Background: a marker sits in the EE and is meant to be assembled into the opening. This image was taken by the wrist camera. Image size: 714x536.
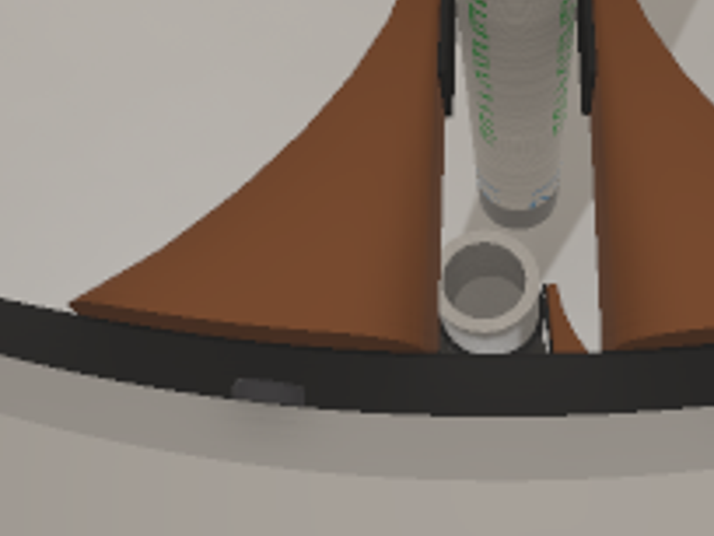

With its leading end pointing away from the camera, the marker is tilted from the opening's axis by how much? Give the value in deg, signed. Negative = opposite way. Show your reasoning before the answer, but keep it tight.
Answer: If it were straight, the marker would be seen about 20° from end-on
It's seen about 19° from end-on
Its back end leans 20 - 19 = 1° toward the camera, so its leading end points away from the camera
Answer: +1

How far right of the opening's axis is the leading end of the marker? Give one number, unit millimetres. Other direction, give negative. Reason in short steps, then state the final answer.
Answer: Leading end at (518, 195), opening at (483, 280)
Gap along the axis ≈ 38.6 mm
Pushed straight in, it lands at (521, 257)
Its miss has a component of 39.9 px right
Scale that way ≈ 5.01 px/mm
Offset = 39.9 / 5.01 = 8.0 mm
Answer: +8.0

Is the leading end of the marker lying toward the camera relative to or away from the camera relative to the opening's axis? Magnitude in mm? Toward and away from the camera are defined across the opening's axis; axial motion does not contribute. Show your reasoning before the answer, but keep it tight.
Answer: Leading end at (518, 195), opening at (483, 280)
Gap along the axis ≈ 38.6 mm
Pushed straight in, it lands at (521, 257)
Its miss has a component of 18.5 px away from the camera
Scale that way ≈ 4.6 px/mm
Offset = 18.5 / 4.6 = 4.0 mm
Answer: away, 4.0 mm

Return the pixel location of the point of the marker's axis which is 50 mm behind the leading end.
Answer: (517, 54)

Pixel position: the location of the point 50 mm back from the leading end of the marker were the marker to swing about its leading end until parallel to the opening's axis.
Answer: (511, 52)

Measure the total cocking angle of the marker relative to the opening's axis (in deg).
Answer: 1°
